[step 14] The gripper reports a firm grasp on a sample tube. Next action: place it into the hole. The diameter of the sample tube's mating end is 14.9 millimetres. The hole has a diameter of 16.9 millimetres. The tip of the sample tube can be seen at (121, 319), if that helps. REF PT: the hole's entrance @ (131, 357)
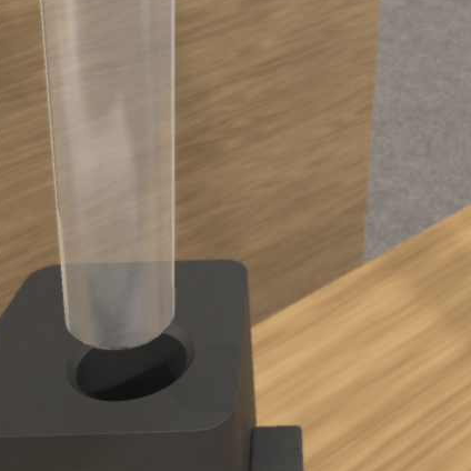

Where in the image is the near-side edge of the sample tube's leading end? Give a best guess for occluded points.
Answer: (125, 349)
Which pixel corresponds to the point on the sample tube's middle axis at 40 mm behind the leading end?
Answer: (110, 39)
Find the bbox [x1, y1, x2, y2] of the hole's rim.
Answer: [75, 324, 186, 395]
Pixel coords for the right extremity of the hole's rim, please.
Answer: (185, 345)
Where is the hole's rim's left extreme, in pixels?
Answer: (74, 369)
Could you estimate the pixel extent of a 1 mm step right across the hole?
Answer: 6.7
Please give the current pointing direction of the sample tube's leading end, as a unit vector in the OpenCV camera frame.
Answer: [-0.07, 0.92, 0.38]
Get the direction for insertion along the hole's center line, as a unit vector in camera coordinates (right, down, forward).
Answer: [0.03, 0.93, 0.36]
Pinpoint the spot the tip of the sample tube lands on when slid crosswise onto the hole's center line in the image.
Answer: (123, 299)
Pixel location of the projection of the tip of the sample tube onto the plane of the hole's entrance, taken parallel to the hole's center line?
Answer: (129, 378)
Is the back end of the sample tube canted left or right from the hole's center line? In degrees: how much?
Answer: Right, 5°
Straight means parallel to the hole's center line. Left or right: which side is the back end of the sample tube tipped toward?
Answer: Right
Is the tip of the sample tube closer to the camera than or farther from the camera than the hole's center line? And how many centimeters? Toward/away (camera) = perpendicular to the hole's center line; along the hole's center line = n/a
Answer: Closer, 0.49 cm
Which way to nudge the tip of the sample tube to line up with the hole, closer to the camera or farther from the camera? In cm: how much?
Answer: Farther, 0.49 cm
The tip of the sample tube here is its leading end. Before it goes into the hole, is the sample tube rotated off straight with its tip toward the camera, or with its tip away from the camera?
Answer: It's rotated with its tip away from the camera.
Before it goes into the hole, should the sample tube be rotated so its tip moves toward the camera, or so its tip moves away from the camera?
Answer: It should be rotated so its tip moves toward the camera.
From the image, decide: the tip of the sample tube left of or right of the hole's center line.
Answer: Left
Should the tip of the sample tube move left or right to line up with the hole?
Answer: Right
